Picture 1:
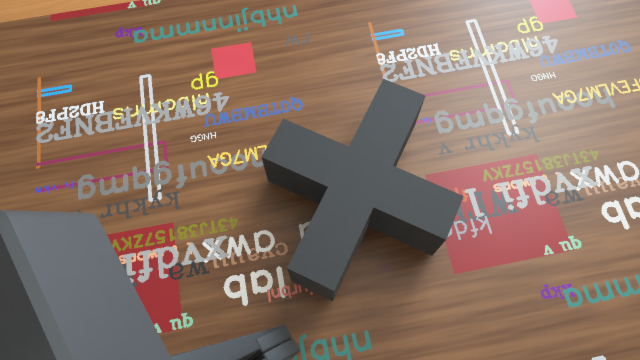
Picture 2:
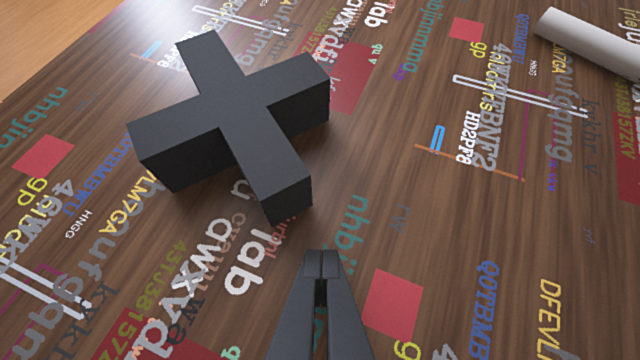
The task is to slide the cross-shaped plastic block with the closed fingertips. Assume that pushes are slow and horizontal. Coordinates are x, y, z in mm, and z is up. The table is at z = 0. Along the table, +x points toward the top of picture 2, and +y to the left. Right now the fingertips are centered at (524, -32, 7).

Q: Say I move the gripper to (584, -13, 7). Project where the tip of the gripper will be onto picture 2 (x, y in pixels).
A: (282, 143)

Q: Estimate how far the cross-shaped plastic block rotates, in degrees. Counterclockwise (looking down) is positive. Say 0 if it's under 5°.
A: 13
